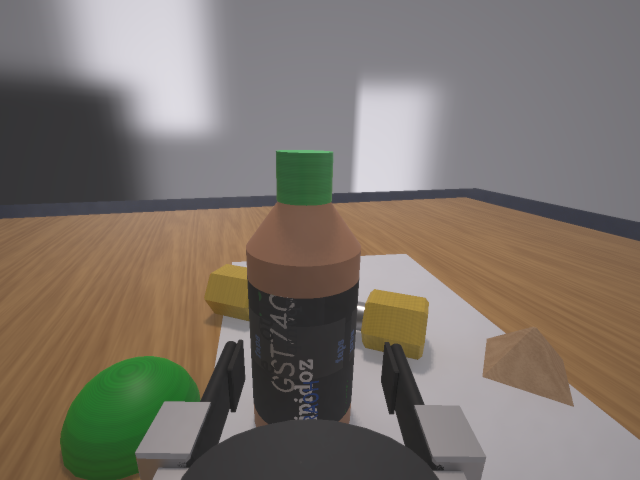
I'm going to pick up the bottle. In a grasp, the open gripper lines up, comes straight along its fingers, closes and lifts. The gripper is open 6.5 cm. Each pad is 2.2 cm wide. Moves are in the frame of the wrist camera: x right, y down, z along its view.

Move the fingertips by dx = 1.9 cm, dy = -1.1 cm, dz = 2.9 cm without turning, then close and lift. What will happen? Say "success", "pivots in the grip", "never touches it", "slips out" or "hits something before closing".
hits something before closing

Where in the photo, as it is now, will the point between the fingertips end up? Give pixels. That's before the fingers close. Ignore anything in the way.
[348, 321]

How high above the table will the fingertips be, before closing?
6.8 cm

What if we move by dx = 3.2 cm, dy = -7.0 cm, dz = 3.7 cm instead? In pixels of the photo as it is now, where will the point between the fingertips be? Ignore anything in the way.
[370, 216]

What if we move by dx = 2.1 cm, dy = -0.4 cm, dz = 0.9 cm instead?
[356, 344]

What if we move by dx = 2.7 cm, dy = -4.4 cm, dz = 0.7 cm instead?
[369, 265]

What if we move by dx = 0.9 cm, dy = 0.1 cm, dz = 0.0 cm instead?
[331, 363]

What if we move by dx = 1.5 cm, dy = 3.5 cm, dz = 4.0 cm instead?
[340, 394]

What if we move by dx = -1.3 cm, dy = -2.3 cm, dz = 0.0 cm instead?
[286, 312]

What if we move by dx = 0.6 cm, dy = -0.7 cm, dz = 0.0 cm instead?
[326, 345]

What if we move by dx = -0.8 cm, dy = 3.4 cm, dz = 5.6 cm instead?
[303, 381]
